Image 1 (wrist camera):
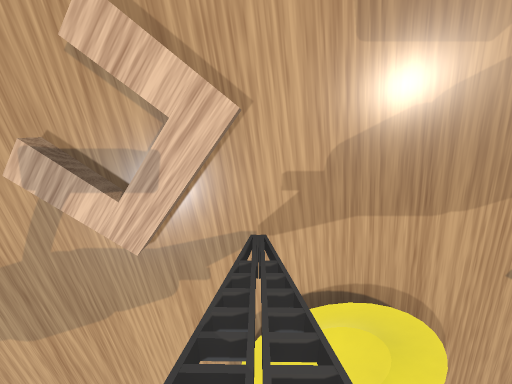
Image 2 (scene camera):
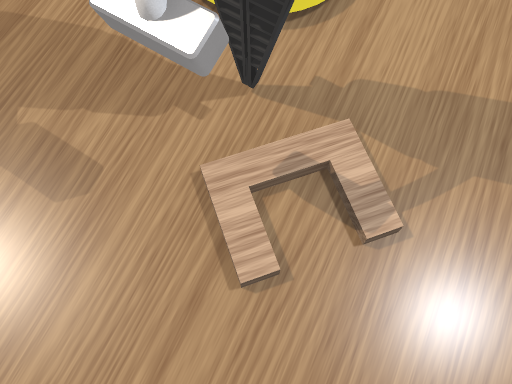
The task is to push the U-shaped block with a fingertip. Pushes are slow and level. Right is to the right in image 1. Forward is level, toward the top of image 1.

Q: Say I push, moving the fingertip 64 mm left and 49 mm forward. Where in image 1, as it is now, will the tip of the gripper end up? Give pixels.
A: (154, 169)

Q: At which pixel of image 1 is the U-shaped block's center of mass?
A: (134, 151)

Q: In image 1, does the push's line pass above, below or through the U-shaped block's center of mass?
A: Through it

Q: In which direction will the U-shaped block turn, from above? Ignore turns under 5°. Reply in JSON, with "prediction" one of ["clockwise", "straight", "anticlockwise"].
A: {"prediction": "straight"}
